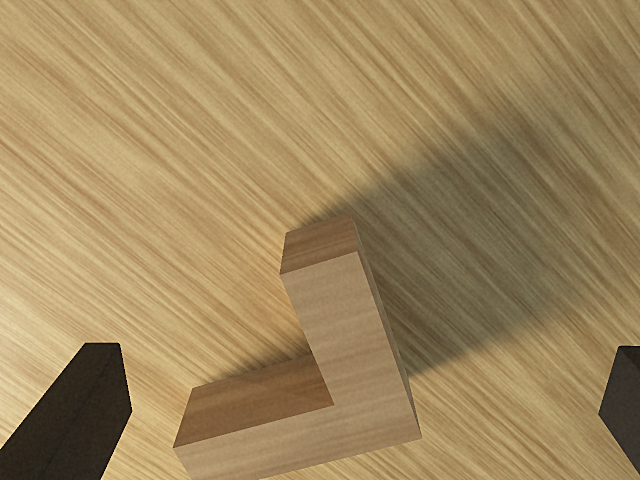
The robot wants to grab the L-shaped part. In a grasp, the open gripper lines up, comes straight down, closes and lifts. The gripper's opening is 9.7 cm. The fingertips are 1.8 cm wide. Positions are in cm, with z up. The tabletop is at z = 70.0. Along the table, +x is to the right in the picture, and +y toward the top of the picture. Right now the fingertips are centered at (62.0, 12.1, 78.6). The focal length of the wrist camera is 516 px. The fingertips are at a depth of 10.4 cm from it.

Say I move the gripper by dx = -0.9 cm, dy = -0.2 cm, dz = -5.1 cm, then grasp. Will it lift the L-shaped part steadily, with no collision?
No
